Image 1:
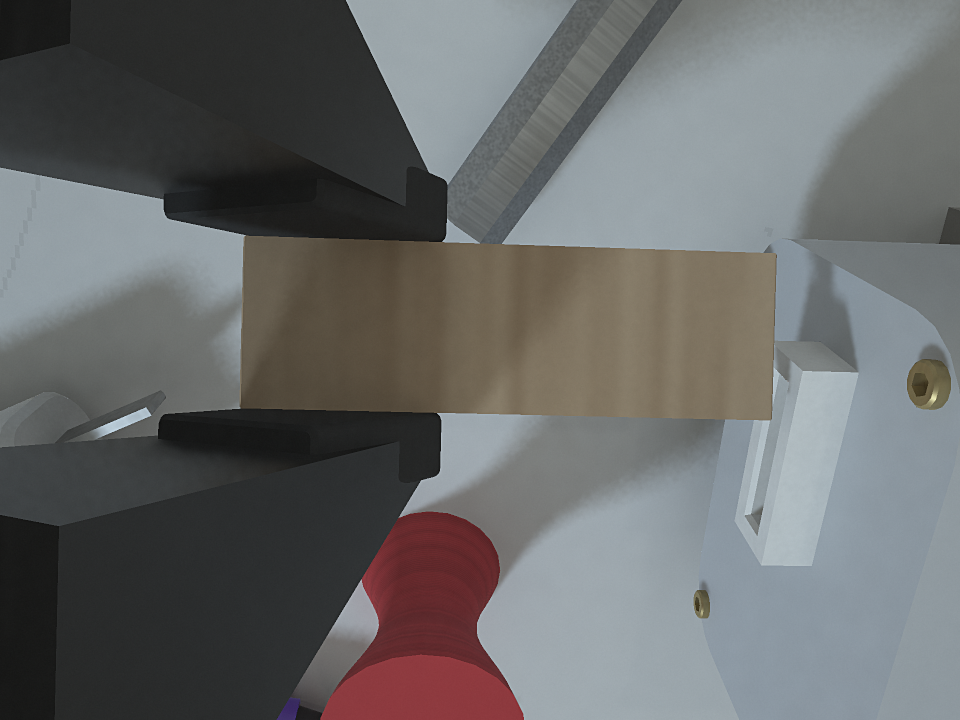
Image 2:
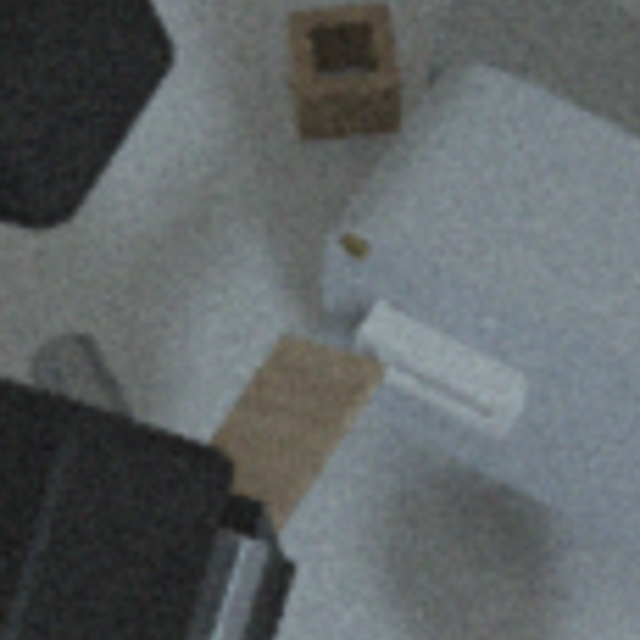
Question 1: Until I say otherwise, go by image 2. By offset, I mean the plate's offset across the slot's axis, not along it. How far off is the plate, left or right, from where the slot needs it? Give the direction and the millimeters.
14.8 mm left
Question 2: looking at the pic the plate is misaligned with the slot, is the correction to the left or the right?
to the right
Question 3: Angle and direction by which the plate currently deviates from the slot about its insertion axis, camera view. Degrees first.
21° counterclockwise
